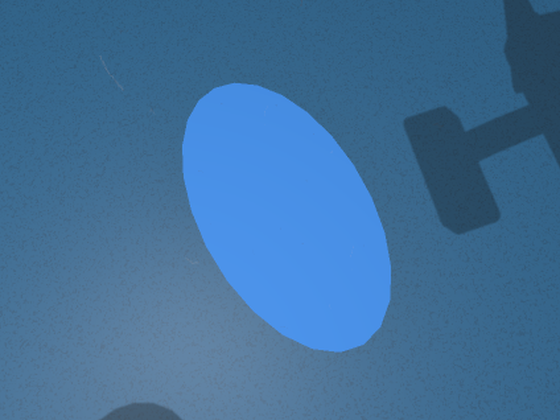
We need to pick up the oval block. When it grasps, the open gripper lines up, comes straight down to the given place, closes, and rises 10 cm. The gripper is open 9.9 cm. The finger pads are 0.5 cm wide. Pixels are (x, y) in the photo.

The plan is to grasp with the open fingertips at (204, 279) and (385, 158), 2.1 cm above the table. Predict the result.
It's held firmly, and lifts cleanly.
